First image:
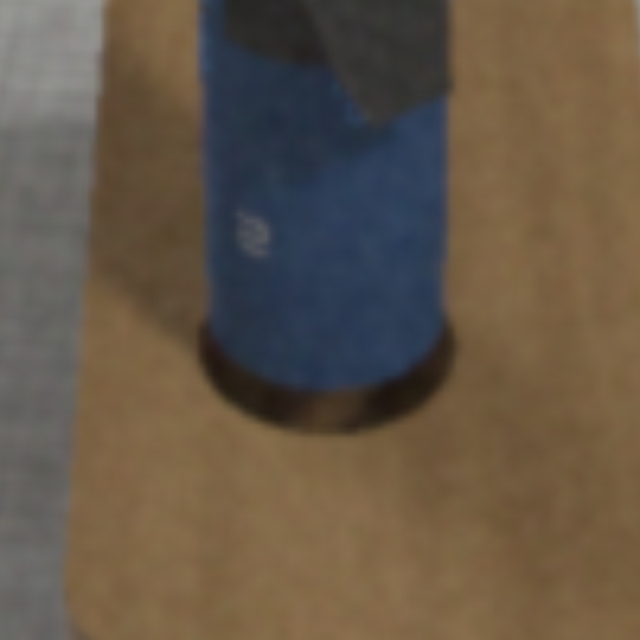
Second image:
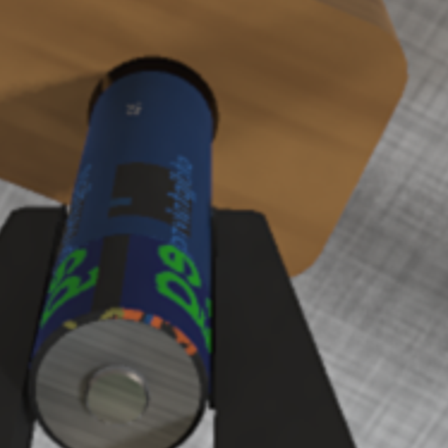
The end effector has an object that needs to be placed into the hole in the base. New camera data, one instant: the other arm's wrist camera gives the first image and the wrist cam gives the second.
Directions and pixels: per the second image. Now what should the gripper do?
It's lined up and straight, so slide it straight in.
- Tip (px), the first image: [326, 310]
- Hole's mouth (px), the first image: [326, 344]
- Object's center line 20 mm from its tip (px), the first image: [324, 109]
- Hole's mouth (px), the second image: [153, 117]
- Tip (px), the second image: [151, 127]
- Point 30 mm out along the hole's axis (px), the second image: [140, 210]
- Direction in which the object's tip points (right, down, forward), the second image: [0.00, -0.26, 0.97]
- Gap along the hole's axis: 4 mm
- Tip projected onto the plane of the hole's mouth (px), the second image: [153, 117]
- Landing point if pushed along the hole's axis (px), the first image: [326, 344]
